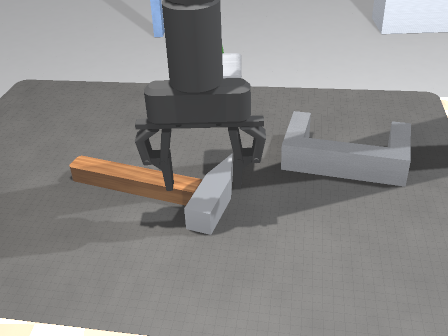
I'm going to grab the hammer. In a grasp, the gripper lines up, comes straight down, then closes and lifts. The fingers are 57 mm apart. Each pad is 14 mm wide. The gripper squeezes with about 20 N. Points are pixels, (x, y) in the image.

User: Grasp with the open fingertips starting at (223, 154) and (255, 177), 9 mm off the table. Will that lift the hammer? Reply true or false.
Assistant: false
